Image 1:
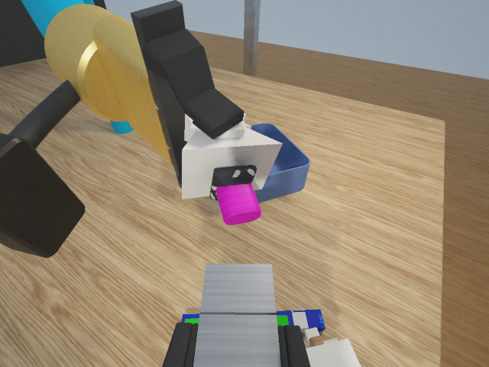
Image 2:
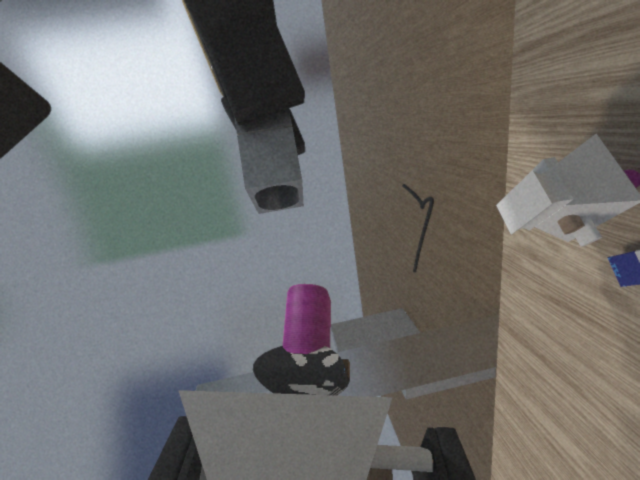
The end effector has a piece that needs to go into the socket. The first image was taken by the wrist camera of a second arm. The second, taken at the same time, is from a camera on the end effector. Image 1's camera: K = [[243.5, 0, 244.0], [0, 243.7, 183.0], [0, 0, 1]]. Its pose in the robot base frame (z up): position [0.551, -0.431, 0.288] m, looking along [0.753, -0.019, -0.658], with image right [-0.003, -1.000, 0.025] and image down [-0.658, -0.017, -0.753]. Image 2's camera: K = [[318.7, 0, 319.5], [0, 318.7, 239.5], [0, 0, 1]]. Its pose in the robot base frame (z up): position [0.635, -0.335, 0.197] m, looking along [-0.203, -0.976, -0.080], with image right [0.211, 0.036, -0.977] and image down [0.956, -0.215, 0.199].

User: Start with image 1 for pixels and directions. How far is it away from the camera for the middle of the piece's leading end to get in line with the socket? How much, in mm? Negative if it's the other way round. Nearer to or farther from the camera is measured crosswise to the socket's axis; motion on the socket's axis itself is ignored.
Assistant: -4.6
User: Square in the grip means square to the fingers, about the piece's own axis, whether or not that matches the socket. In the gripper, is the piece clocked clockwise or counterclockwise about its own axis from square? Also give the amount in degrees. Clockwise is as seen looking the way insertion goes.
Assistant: Counterclockwise, 8°
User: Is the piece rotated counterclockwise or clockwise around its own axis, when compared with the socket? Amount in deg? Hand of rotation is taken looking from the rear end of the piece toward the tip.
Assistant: Counterclockwise, 8°
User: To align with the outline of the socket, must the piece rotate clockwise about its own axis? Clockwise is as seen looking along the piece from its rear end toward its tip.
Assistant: Yes
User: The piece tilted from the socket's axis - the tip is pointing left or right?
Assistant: Right
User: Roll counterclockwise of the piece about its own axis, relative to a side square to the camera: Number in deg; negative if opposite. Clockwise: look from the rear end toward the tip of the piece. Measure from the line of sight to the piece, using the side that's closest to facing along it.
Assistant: +19
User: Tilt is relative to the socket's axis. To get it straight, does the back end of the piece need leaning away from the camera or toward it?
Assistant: Away from the camera
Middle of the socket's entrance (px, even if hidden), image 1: [238, 274]
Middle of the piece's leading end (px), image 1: [243, 218]
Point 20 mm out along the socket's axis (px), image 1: [239, 231]
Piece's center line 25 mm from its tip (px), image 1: [230, 178]
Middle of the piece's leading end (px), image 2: [310, 294]
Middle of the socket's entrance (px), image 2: [278, 198]
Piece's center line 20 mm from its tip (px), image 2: [306, 364]
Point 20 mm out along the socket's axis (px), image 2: [288, 259]
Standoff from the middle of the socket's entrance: 31.5 mm
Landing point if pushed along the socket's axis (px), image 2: [292, 198]
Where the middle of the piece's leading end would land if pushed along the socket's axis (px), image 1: [243, 280]
